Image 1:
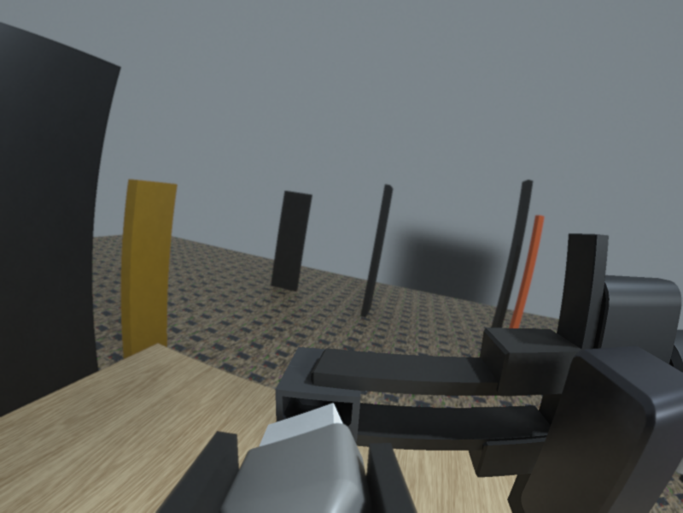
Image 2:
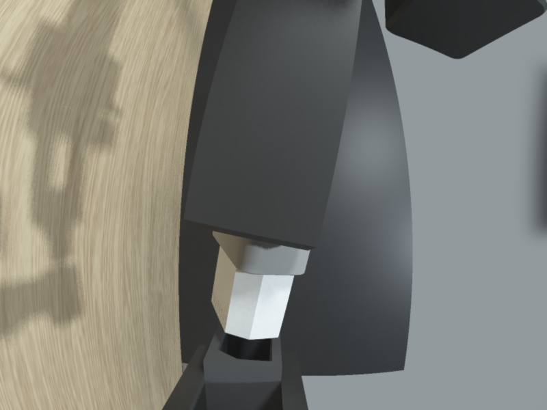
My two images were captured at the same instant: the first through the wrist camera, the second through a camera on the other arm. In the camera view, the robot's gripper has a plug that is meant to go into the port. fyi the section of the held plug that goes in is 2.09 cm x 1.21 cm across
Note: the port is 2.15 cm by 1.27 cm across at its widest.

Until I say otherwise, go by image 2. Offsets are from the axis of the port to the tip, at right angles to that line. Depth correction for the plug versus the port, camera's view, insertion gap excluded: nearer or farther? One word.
nearer
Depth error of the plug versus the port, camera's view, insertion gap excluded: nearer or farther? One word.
farther
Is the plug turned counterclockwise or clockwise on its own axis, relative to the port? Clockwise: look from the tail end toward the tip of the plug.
counterclockwise
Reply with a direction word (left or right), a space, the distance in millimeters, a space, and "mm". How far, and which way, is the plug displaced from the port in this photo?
left 2.0 mm
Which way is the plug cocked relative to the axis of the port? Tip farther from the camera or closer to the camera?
farther
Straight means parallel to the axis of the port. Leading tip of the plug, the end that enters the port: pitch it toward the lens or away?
Toward the lens
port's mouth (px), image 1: (316, 417)
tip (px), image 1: (308, 431)
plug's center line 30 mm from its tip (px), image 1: (300, 487)
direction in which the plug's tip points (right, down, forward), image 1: [-0.03, 0.07, 1.00]
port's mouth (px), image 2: (247, 336)
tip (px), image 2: (240, 316)
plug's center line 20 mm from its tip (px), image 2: (254, 243)
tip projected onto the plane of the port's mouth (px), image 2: (239, 332)
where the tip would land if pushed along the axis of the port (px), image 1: (310, 422)
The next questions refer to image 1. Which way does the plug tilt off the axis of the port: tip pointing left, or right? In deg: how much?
left, 3°
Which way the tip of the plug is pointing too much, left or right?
It points too much to the left.
